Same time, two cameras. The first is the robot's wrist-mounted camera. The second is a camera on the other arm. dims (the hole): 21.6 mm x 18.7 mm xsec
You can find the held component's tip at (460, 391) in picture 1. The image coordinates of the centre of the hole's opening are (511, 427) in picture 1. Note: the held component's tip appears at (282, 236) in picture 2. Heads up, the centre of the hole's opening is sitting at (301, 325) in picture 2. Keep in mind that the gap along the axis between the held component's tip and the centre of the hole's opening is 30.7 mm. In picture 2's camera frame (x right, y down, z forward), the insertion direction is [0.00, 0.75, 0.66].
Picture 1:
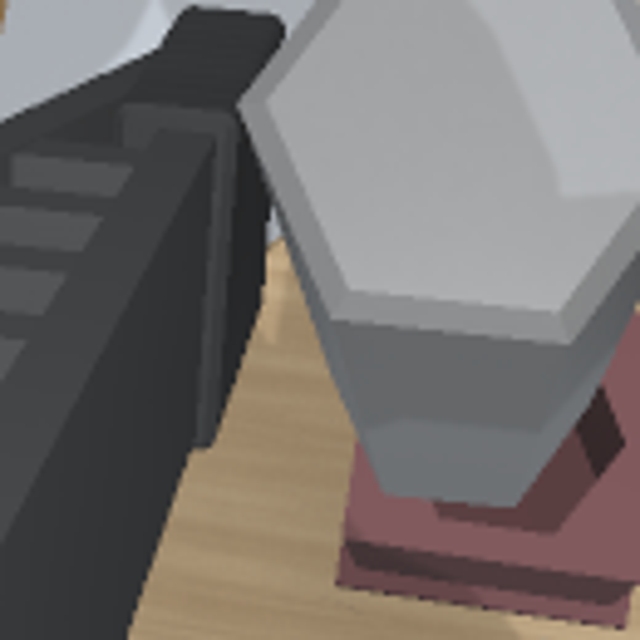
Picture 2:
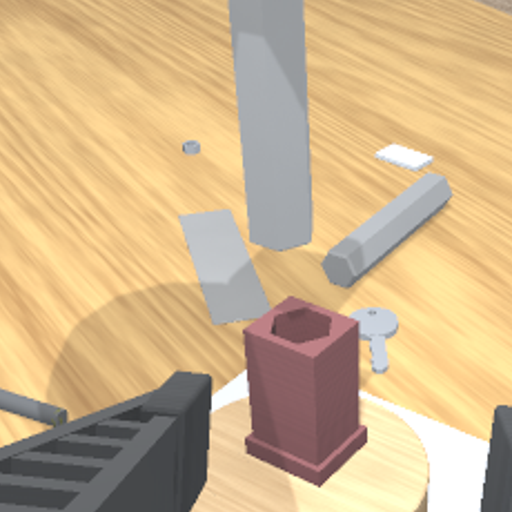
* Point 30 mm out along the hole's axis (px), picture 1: (520, 385)
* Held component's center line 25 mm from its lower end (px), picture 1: (462, 351)
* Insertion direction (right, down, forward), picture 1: [-0.02, 0.18, 0.98]
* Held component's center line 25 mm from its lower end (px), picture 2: (276, 157)
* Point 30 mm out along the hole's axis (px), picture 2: (297, 241)
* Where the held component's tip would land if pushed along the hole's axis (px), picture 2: (287, 322)
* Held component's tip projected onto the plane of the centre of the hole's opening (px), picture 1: (458, 433)

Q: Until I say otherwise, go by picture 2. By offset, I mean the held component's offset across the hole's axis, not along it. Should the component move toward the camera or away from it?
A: toward

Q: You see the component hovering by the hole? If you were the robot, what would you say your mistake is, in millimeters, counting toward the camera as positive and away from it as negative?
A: -1.9 mm

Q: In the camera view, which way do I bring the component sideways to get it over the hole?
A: To the right

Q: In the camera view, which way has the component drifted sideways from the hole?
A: To the left

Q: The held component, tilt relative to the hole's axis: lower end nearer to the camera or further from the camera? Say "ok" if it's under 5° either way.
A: ok

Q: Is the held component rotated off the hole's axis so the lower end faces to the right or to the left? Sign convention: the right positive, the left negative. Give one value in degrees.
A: 0.5

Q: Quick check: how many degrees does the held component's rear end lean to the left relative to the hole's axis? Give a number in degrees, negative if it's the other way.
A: 0.5

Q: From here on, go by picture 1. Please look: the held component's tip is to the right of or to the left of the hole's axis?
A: Left

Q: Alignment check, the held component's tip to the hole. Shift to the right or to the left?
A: Right

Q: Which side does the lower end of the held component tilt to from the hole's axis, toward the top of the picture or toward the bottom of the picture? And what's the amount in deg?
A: 0.8° up
